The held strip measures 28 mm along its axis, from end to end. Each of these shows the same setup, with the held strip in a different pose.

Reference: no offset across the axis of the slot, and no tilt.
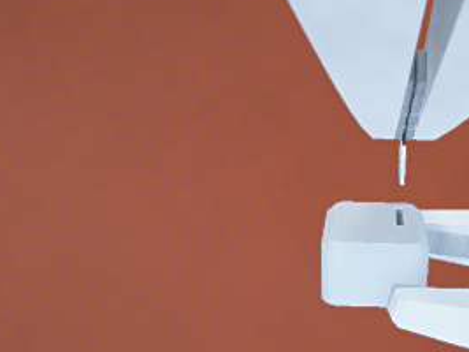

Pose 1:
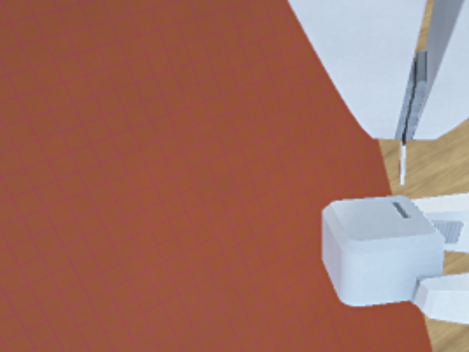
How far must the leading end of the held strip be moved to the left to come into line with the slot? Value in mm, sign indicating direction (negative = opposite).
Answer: -0.2
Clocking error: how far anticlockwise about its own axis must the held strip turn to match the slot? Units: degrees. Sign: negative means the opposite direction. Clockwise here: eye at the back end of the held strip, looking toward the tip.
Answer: 16
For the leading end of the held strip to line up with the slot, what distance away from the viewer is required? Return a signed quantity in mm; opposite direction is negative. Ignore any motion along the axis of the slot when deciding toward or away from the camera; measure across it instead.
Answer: 0.1
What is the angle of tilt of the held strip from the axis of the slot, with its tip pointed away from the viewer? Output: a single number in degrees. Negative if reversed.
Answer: 0
